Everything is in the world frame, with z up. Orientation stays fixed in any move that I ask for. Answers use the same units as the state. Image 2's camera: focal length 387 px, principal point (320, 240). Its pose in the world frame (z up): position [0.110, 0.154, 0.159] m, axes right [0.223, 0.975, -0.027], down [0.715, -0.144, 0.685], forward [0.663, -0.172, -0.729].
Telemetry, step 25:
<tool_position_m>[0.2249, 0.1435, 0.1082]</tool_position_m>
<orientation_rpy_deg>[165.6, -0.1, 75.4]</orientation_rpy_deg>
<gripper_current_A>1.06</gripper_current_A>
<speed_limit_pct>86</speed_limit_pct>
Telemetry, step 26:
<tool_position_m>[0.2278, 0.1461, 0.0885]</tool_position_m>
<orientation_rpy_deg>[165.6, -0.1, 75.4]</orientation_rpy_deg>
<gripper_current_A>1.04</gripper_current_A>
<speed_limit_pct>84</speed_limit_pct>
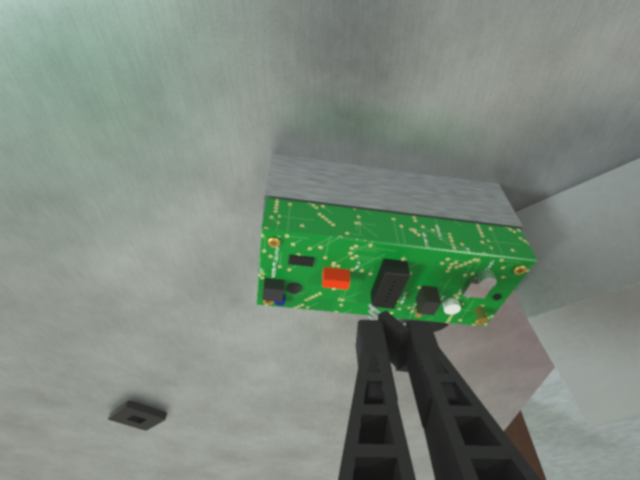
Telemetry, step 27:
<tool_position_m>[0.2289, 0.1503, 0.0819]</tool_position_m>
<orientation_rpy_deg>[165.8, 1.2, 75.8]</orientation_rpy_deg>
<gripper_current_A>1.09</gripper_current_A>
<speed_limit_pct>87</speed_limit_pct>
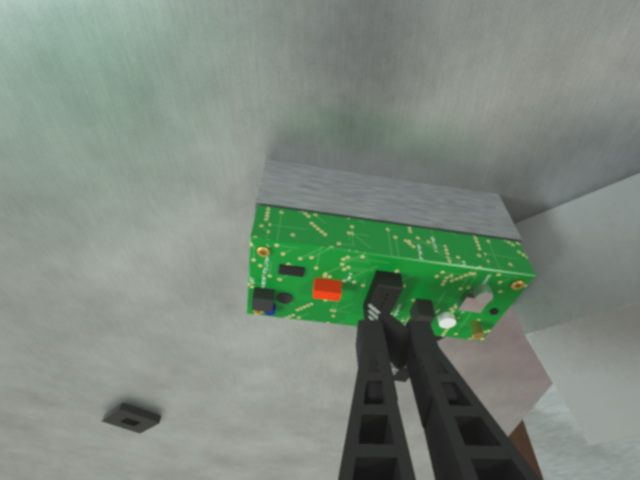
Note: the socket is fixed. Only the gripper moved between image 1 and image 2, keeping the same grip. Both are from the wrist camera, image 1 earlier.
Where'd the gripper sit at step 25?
[0.2249, 0.1435, 0.1082]
